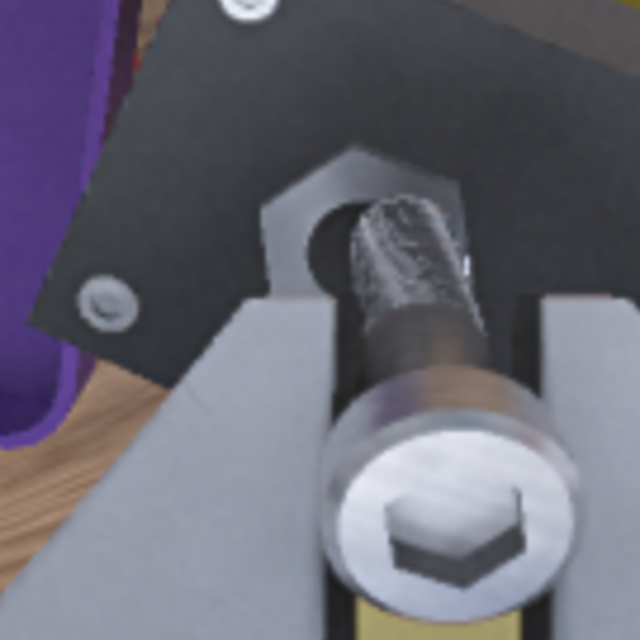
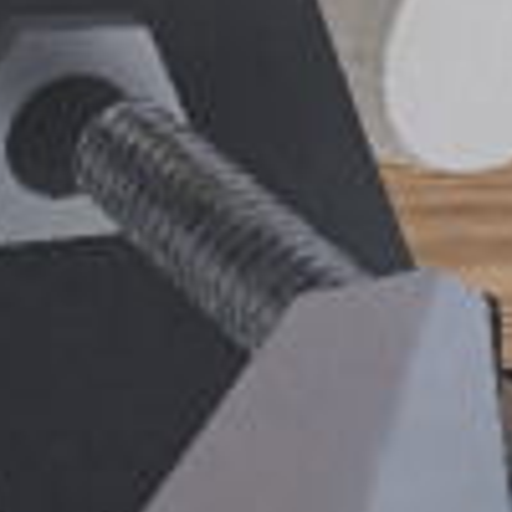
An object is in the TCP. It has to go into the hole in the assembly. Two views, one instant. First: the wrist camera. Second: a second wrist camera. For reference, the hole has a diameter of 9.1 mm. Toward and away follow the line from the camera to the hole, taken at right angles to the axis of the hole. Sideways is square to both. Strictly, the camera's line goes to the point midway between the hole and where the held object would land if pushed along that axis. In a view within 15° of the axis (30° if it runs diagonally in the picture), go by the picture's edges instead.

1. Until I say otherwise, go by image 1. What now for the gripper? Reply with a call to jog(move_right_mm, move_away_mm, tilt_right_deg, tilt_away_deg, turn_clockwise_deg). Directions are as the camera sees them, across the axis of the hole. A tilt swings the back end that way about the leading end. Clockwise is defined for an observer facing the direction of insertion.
jog(-2.7, 1.9, -4, 0, 0)
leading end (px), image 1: (403, 242)
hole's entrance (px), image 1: (366, 255)
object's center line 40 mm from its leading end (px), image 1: (444, 468)
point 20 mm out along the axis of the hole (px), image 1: (352, 346)
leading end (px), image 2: (124, 149)
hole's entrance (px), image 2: (70, 137)
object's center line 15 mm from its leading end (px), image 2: (258, 270)
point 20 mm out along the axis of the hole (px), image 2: (235, 294)
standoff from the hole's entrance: 1.4 mm
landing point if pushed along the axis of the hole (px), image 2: (114, 140)
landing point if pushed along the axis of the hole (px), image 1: (404, 237)
